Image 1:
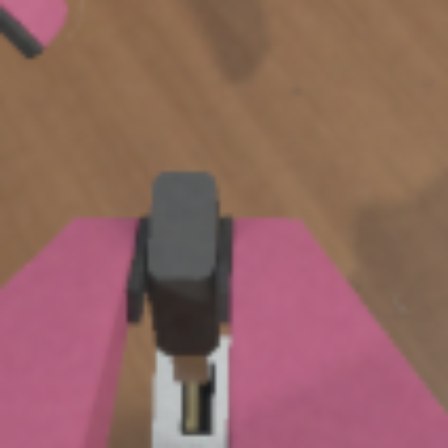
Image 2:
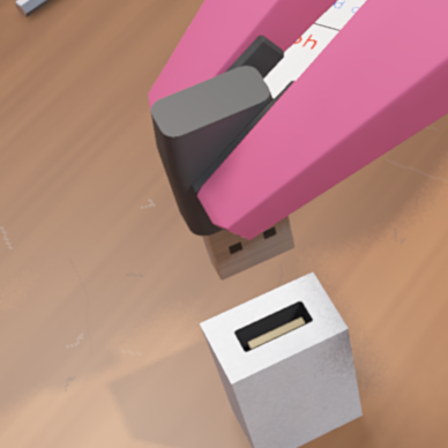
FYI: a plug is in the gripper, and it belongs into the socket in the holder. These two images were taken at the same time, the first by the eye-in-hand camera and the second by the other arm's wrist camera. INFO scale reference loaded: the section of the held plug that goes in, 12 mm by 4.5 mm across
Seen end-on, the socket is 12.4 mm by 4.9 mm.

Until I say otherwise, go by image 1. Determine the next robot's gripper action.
It's lined up and straight, so push it straight in.
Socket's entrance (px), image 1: (197, 397)
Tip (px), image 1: (192, 343)
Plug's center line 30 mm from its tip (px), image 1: (182, 226)
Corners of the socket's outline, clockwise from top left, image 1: (182, 360), (215, 361), (213, 435), (180, 435)
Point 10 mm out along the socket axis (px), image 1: (195, 371)
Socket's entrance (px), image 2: (273, 326)
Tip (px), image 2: (253, 254)
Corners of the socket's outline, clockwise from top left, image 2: (232, 331), (301, 299), (314, 321), (244, 353)
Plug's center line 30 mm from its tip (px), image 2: (211, 104)
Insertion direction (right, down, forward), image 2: [0.06, 0.55, 0.83]
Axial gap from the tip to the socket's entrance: 19.2 mm
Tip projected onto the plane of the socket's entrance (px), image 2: (272, 326)
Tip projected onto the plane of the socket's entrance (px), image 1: (197, 397)
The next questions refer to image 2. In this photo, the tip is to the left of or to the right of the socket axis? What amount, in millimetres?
Left, 0.1 mm
